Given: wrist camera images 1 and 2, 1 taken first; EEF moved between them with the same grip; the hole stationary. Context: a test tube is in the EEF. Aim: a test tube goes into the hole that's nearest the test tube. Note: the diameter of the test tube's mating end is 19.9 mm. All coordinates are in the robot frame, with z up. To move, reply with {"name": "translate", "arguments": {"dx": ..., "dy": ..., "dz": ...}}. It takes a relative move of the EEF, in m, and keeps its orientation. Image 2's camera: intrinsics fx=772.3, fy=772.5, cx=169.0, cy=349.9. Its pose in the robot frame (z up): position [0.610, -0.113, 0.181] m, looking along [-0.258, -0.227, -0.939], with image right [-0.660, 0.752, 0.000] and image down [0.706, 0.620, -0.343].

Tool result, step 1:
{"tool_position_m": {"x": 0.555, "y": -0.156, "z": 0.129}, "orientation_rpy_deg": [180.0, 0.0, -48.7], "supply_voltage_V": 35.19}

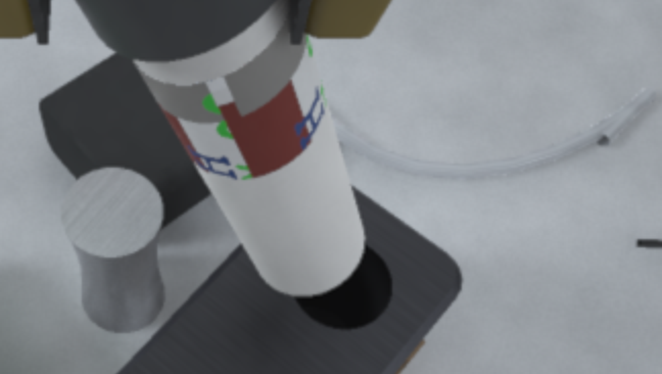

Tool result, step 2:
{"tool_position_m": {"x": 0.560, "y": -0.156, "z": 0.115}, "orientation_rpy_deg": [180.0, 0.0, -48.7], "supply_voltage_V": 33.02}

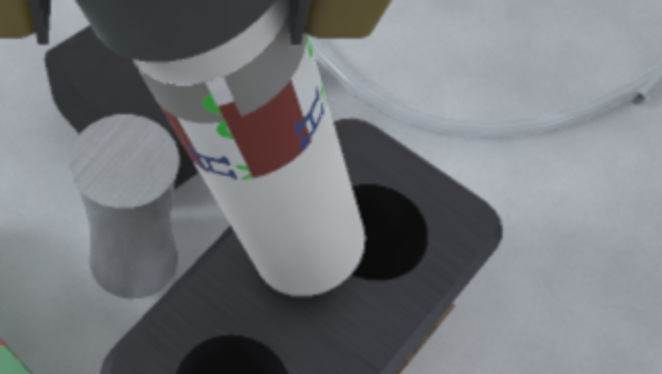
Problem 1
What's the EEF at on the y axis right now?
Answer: -0.156
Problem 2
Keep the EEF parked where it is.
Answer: {"name": "translate", "arguments": {"dx": 0.000, "dy": 0.000, "dz": 0.000}}
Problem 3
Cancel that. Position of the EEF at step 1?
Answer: {"x": 0.555, "y": -0.156, "z": 0.129}
